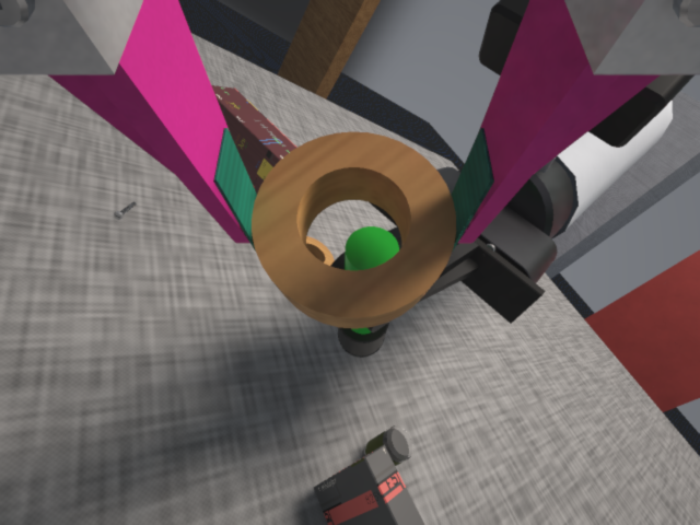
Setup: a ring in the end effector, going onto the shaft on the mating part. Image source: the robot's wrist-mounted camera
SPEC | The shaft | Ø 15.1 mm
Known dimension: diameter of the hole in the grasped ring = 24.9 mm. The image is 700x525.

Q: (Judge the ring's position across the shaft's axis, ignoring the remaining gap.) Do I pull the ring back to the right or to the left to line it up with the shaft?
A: right
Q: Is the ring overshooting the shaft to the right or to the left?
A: left
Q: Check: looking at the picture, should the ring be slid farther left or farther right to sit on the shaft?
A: Farther right
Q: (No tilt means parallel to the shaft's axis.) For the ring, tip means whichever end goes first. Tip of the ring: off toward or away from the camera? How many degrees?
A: Away, 9°
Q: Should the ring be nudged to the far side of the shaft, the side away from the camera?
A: Yes
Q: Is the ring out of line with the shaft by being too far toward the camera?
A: Yes
